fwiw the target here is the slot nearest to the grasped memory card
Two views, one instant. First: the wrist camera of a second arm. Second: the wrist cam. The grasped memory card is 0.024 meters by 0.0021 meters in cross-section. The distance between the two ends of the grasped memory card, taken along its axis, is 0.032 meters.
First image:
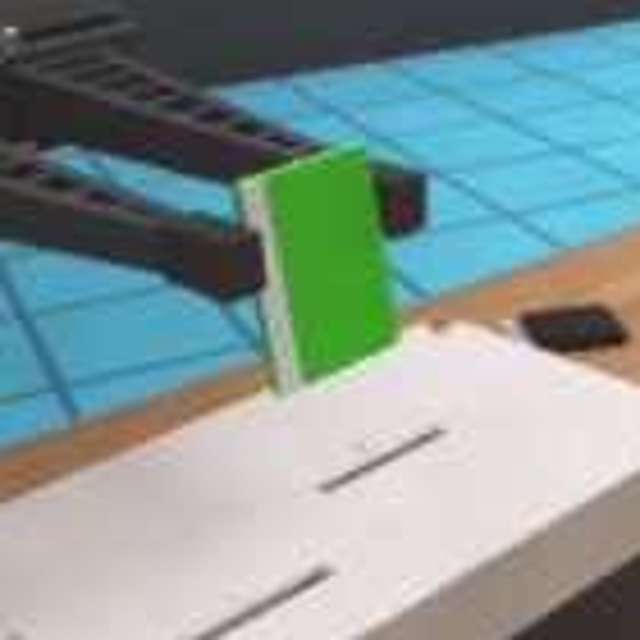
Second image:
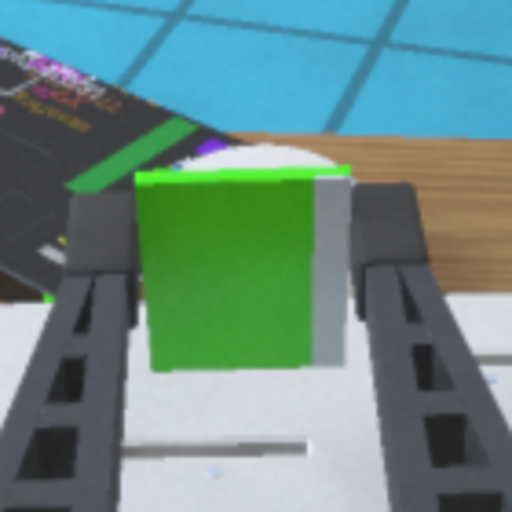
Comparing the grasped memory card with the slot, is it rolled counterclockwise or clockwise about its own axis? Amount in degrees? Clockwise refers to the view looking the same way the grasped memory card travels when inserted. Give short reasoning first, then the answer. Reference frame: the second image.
Across its lower end, its midline runs from (151, 367) to (344, 361)
Matched to the slot, that would run from (151, 365) to (344, 363)
So it's rolled about 1° counterclockwise
Answer: 1 degree counterclockwise
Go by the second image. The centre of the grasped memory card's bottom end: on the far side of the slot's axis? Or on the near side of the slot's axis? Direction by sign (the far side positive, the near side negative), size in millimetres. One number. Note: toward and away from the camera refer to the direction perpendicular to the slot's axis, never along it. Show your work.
The second image: lower end at (247, 364), slot at (213, 446)
The first image: lower end at (339, 369), slot at (381, 457)
Let g be the gap along the axis, d the offset away from the second image's camera, and s the offset to the right in the second image
s ≈ 4.8 mm
In the second image it looks 9.8 mm out along the axis: 0.73 g + 0.69 d - 0.01 s = 9.8
In the first image it looks 13.6 mm out along the axis: 0.87 g - 0.36 d - 0.33 s = 13.6
Solving: g = 16.2 mm, d = -2.9 mm
Answer: -2.9
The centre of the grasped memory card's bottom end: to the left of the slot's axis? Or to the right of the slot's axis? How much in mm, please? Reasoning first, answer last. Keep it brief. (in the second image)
Lower end at (247, 364), slot at (213, 446)
Gap along the axis ≈ 16.2 mm
Pushed straight in, it lands at (251, 460)
Its miss has a component of 37.0 px right
Scale that way ≈ 7.65 px/mm
Offset = 37.0 / 7.65 = 4.8 mm
Answer: 4.8 mm right
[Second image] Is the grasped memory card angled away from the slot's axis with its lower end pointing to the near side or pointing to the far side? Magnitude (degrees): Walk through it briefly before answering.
Lower end at (247, 364)
30 mm back along its center line: (243, 186)
If it were straight, that would be at (240, 162)
The difference has a component of 21.7 px to the near side
At about 4.9 px/mm, that's 21.7 / 4.9 = 4.4 mm
Its top leans asin(4.4 / 30) = 8° that way, so its lower end points to the far side
Answer: 8 degrees to the far side
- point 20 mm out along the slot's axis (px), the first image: (374, 340)
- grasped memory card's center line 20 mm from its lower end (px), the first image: (315, 242)
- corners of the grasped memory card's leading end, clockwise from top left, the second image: (151, 360), (343, 355), (344, 368), (151, 373)
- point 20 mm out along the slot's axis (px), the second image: (207, 328)
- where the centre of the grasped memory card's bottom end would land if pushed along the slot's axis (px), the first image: (346, 463)
